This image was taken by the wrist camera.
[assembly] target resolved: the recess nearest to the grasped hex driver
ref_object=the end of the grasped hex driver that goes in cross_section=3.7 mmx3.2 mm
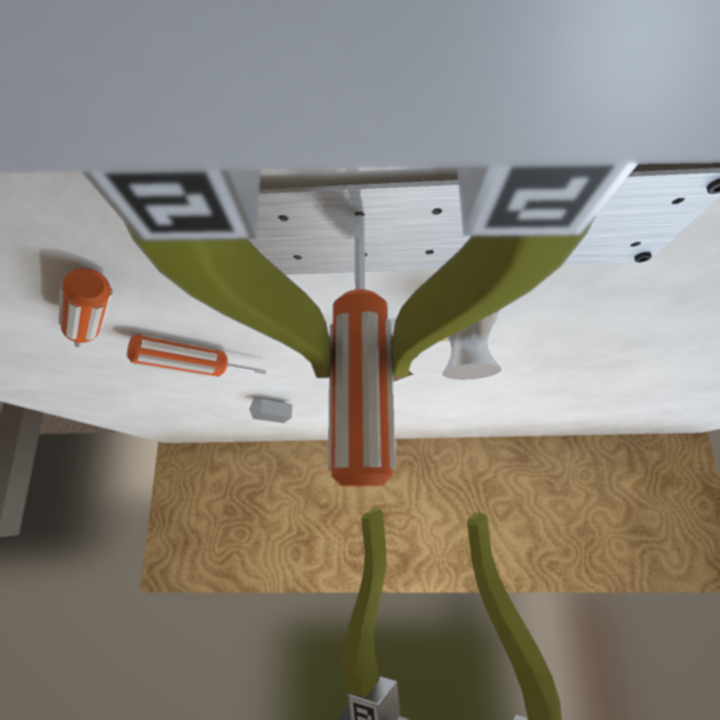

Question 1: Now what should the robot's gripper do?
It's lined up and straight, so guide it straight in.
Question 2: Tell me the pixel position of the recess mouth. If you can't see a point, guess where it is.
[359, 214]
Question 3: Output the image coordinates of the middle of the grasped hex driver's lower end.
[359, 217]
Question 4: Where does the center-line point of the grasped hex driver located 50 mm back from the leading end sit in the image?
[360, 343]
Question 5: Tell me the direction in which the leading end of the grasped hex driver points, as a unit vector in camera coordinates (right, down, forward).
[-0.01, -0.95, 0.30]
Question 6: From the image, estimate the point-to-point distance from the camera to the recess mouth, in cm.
17.5 cm
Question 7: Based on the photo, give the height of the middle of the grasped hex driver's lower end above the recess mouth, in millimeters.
1.3 mm
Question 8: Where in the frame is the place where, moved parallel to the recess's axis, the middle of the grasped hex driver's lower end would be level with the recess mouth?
[359, 215]
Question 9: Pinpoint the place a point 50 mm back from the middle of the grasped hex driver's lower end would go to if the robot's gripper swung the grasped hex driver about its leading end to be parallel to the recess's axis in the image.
[360, 343]
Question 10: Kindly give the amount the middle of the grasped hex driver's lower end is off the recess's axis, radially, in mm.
0.1 mm
